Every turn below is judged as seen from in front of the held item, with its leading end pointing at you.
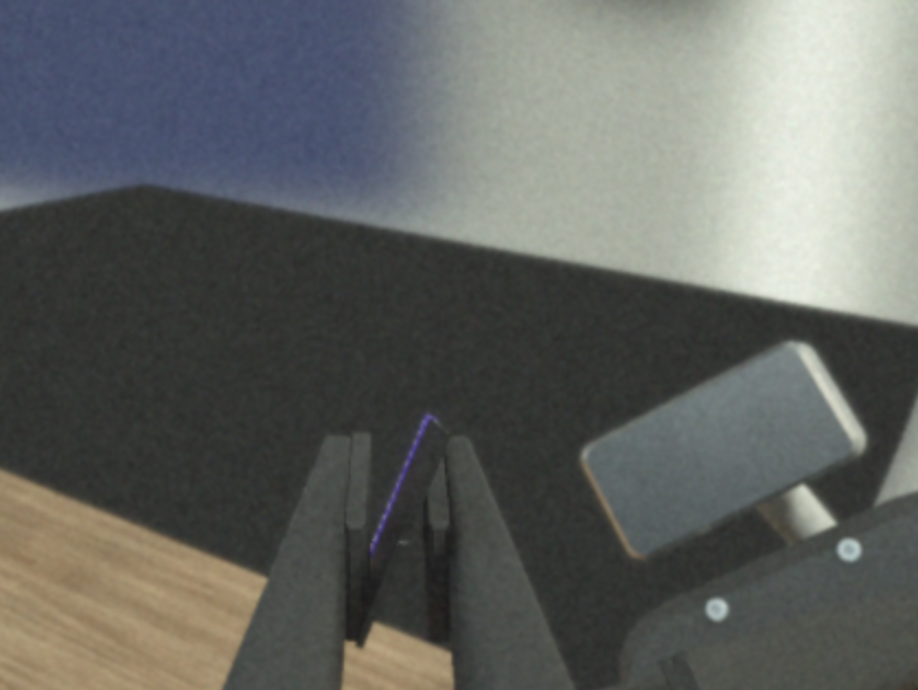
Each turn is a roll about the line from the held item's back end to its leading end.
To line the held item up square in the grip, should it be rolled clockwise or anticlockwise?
clockwise
